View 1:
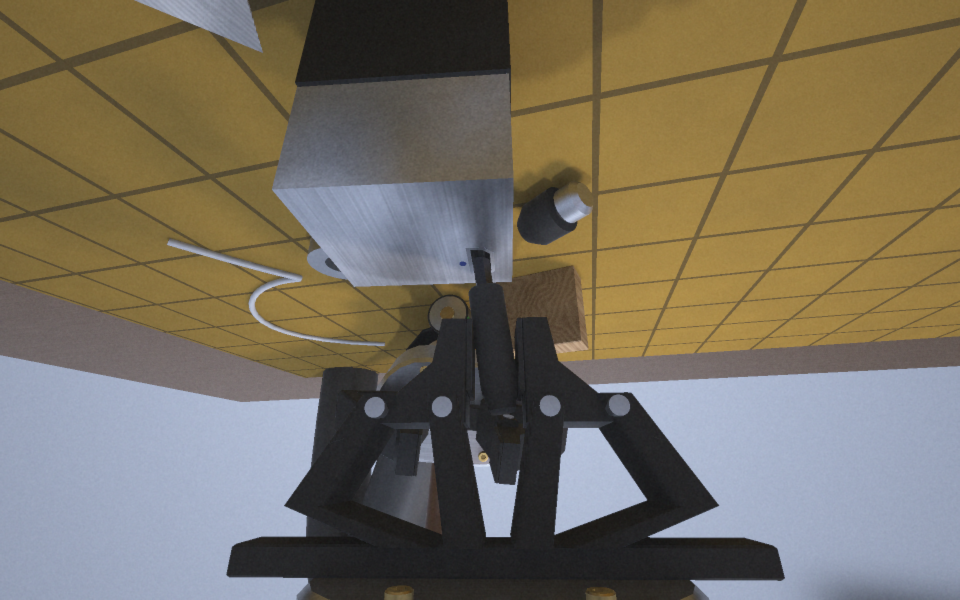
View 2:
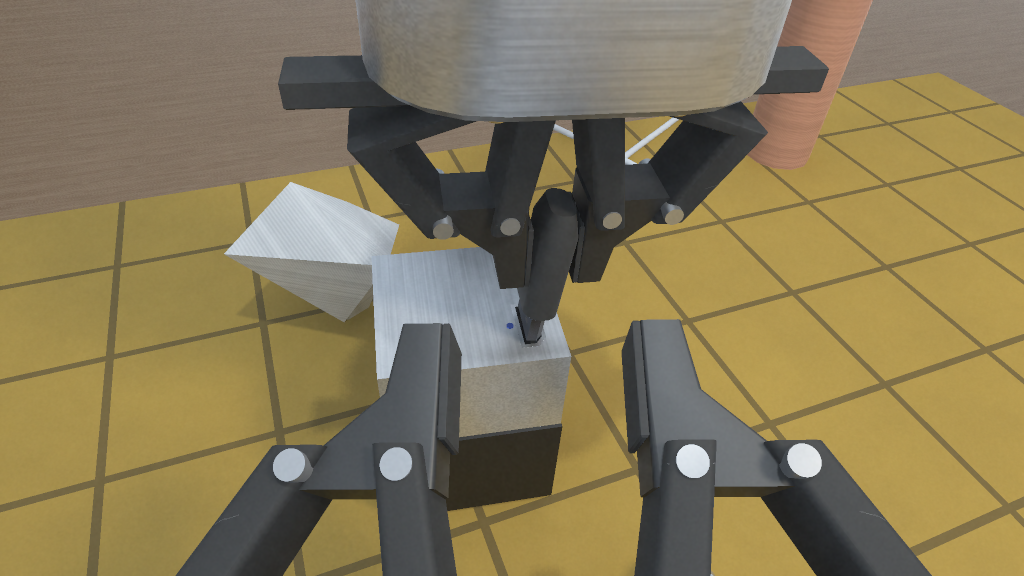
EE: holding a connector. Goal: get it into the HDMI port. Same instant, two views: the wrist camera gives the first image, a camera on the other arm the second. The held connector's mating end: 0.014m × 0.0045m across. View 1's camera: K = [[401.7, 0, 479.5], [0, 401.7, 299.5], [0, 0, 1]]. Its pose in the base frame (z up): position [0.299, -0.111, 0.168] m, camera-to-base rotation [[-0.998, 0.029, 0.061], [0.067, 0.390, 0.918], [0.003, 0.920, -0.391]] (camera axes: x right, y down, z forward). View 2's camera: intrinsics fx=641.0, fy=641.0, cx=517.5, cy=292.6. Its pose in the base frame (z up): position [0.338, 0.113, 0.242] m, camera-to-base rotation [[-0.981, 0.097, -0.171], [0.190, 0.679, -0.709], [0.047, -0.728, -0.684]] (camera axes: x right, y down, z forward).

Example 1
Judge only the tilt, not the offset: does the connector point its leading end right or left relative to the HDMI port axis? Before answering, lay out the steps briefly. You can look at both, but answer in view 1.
Leading end at [481, 267]
30 mm back along its center line: [496, 369]
If it were straight, that would be at [482, 370]
The difference has a component of 14.4 px right
At about 3.85 px/mm, that's 14.4 / 3.85 = 3.7 mm
Its back end leans asin(3.7 / 30) = 7° that way, so its leading end points left
So: left
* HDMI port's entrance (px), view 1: [481, 262]
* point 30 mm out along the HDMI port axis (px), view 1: [482, 364]
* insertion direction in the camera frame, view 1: [0.00, -0.92, 0.39]
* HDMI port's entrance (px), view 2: [528, 324]
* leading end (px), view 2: [529, 322]
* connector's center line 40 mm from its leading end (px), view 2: [559, 204]
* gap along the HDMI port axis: 1.3 mm
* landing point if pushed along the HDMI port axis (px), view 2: [529, 326]
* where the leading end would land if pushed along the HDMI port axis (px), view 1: [481, 263]
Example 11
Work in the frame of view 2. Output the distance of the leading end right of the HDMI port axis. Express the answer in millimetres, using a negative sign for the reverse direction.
0.2
